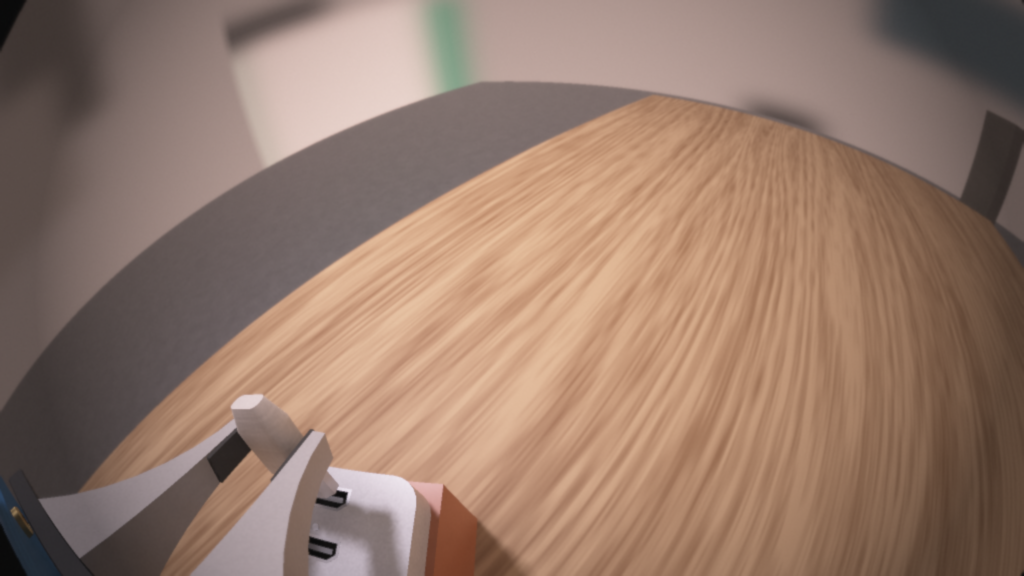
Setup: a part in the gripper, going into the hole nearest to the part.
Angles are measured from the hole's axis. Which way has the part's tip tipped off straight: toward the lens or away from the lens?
Toward the lens, by 14°.

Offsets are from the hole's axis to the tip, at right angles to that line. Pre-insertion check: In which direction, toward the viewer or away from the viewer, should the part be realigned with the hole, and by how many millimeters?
Away from the viewer, 1.1 mm

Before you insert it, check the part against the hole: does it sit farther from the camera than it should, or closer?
Closer

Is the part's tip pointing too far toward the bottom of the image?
Yes

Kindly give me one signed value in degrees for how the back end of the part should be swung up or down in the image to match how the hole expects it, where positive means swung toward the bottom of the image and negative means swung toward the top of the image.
+14°
